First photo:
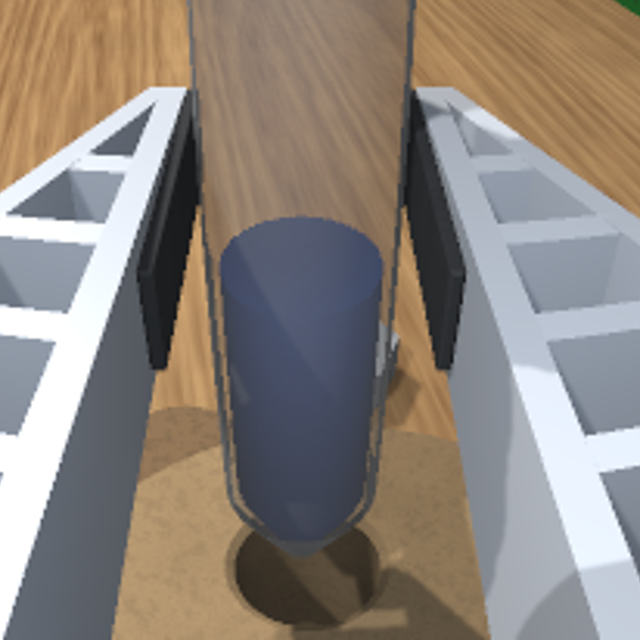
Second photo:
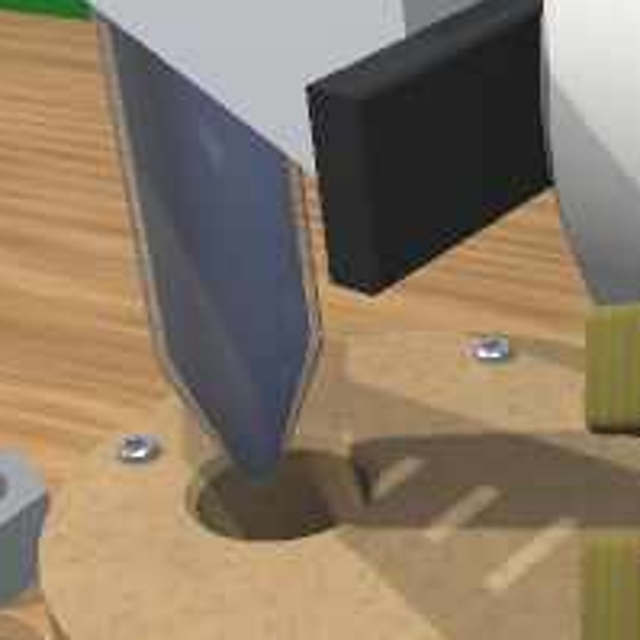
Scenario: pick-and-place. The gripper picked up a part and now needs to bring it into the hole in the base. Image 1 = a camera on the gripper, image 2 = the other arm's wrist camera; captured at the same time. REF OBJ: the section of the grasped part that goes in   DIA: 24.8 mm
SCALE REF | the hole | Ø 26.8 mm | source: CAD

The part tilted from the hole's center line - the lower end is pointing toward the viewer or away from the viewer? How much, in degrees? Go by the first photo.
0°

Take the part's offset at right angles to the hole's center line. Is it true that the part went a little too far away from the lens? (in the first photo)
Yes
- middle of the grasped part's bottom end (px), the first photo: [301, 544]
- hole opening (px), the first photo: [307, 563]
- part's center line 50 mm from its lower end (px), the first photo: [301, 381]
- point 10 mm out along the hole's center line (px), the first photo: [307, 539]
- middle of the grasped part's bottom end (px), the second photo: [259, 474]
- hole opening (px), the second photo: [282, 486]
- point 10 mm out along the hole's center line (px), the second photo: [274, 430]
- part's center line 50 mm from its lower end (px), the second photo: [212, 173]
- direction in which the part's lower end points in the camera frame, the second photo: [0.04, 0.84, 0.54]
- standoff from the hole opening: 1.7 mm
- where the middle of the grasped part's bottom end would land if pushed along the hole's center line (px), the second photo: [261, 483]
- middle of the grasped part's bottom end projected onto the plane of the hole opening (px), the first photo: [301, 548]

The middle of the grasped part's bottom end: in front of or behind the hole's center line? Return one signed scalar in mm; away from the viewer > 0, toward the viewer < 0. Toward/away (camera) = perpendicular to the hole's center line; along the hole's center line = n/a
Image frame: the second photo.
1.8

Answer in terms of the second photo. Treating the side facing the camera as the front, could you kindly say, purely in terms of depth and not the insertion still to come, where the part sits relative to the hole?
Behind it
